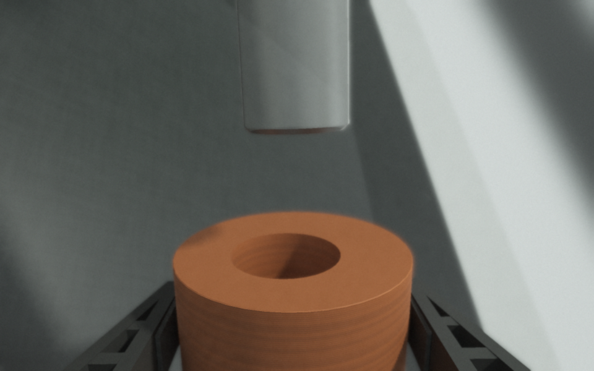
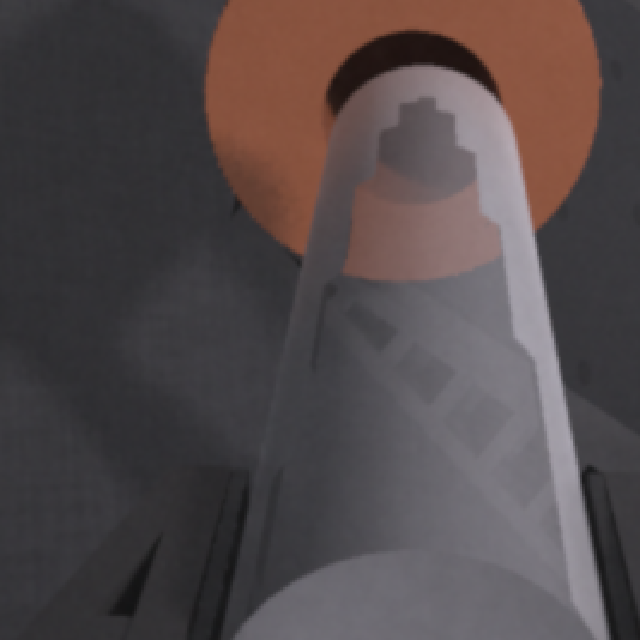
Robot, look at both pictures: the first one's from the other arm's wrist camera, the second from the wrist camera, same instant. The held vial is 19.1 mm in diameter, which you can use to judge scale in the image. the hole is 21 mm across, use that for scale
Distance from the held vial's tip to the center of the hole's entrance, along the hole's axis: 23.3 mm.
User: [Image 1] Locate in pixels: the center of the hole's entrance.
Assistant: x=285, y=253
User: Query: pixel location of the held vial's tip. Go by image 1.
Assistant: x=296, y=130
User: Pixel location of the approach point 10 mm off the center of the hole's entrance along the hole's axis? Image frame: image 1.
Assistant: x=284, y=203
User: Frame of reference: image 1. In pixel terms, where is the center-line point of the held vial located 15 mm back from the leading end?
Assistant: x=293, y=42
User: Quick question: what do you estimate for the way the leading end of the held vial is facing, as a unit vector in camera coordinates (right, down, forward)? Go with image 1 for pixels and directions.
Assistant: [0.03, 0.98, 0.22]
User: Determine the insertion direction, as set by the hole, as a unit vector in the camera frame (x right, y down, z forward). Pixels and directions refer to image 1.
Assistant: [0.01, 0.97, 0.25]
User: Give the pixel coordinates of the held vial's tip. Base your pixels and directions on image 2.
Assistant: x=422, y=155
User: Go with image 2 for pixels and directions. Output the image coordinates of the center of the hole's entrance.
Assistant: x=412, y=119
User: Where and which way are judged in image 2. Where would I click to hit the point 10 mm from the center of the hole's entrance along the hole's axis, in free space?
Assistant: x=415, y=143
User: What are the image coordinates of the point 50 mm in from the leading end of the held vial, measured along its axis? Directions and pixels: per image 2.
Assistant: x=419, y=356
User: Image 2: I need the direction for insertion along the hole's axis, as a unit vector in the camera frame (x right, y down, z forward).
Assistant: [-0.04, -0.28, 0.96]
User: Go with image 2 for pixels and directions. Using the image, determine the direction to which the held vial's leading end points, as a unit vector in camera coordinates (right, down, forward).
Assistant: [0.00, -0.27, 0.96]
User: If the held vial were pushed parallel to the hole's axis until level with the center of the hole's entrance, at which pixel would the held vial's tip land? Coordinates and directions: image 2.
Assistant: x=413, y=96
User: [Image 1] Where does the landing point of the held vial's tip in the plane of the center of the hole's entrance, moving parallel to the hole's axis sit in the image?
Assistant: x=297, y=249
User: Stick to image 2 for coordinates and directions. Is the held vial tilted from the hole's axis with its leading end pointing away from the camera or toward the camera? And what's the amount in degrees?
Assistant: away, 0.5°
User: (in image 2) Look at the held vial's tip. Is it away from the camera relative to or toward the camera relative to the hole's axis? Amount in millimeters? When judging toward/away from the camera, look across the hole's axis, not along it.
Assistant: toward, 2.6 mm
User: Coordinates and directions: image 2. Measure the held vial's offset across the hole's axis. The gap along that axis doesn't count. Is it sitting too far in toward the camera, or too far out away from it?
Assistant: Too far in toward the camera
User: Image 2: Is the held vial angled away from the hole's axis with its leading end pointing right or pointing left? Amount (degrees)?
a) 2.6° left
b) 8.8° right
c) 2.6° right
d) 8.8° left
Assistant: c
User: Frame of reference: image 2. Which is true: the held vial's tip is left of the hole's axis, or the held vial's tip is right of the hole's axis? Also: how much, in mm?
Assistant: right, 0.5 mm
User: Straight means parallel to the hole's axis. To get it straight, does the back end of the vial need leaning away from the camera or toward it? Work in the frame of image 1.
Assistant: Toward the camera
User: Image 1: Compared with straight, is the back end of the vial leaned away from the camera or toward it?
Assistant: Away from the camera
